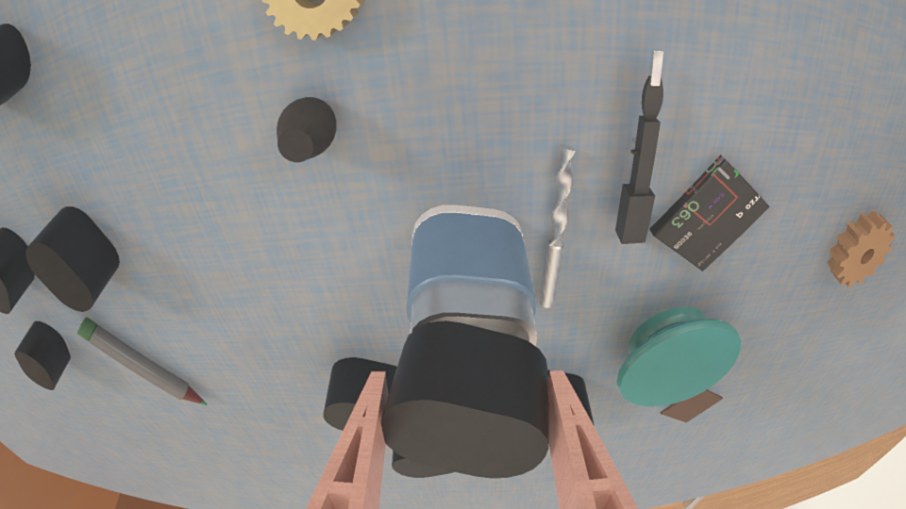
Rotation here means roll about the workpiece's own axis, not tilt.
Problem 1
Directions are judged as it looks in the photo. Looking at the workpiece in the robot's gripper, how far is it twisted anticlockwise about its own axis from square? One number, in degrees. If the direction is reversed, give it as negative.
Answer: -12

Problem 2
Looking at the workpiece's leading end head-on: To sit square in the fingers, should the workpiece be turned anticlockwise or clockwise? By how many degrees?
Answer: Clockwise, 12°

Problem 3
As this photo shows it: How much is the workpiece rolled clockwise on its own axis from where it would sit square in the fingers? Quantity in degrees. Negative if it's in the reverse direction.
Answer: +12
